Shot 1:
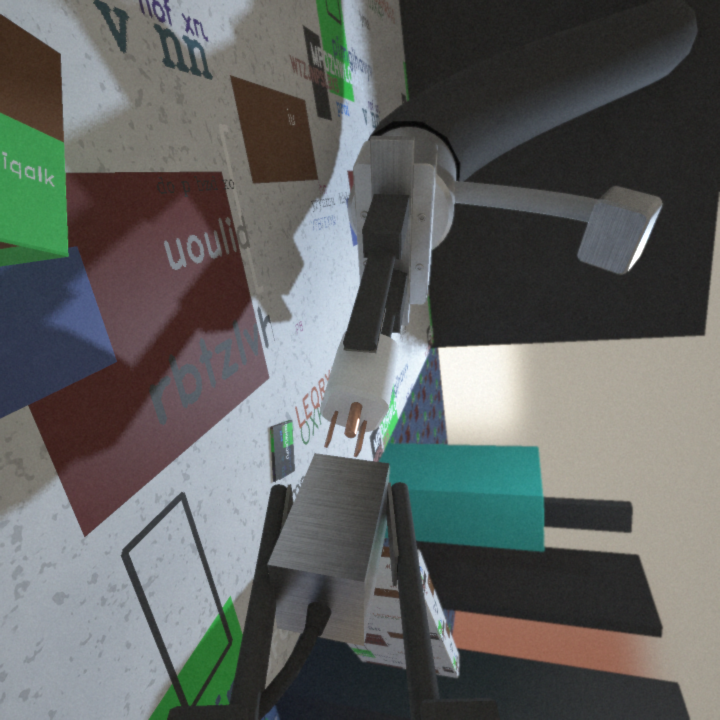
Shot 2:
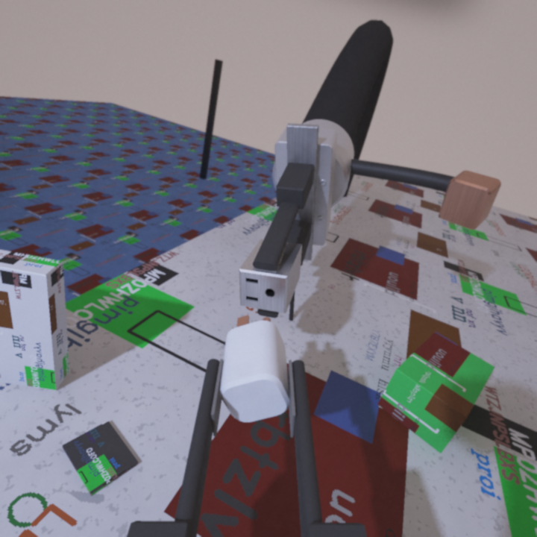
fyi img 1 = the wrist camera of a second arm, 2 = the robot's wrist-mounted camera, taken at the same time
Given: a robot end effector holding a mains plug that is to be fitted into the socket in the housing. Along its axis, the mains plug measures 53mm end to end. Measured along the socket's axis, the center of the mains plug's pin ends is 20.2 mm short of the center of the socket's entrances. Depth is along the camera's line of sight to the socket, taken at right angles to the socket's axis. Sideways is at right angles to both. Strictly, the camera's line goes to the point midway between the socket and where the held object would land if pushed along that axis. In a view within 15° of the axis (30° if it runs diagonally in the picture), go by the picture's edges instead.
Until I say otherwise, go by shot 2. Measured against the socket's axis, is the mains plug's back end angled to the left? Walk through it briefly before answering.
Tip at (256, 322)
50 mm back along its center line: (255, 396)
If it were straight, that would be at (222, 391)
The difference has a component of 31.3 px to the right
At about 2.33 px/mm, that's 31.3 / 2.33 = 13.4 mm
Its back end leans asin(13.4 / 50) = 16° that way, so its tip points to the left
=> No

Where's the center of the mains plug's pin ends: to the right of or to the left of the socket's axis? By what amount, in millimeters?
6.3 mm right

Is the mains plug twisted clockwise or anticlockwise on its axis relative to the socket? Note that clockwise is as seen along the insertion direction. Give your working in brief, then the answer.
Across its tip, its midline runs from (242, 327) to (270, 318)
Matched to the socket, that would run from (241, 323) to (271, 322)
So it's rolled about 20° anticlockwise
=> Anticlockwise

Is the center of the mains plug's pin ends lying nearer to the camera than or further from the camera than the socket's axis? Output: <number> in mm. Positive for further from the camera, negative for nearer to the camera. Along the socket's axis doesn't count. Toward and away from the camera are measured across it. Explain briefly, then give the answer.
Shot 2: tip at (256, 322), socket at (260, 291)
Shot 1: tip at (345, 442), socket at (354, 489)
Let g be the gap along the axis, d the offset away from shot 2's camera, and s the offset to the right in shot 2
s ≈ 6.3 mm
In shot 2 it looks 16.3 mm out along the axis: 0.59 g + 0.81 d - 0.02 s = 16.3
In shot 1 it looks 16.1 mm out along the axis: 0.73 g - 0.38 d + 0.57 s = 16.1
Solving: g = 20.1 mm, d = 5.7 mm
=> 5.7
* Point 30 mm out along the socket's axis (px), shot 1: (369, 437)
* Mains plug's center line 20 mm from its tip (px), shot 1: (355, 403)
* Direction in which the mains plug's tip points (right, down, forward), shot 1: [-0.17, 0.72, -0.67]
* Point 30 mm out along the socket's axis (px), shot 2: (243, 321)
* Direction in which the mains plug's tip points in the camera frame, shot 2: [-0.02, -0.50, 0.86]
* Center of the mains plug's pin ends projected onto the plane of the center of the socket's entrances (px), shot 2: (266, 303)
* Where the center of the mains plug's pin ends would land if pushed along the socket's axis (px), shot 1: (333, 479)

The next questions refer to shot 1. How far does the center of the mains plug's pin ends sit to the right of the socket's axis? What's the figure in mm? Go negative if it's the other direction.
-8.3

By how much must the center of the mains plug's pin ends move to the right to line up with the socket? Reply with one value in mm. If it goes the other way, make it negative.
8.3
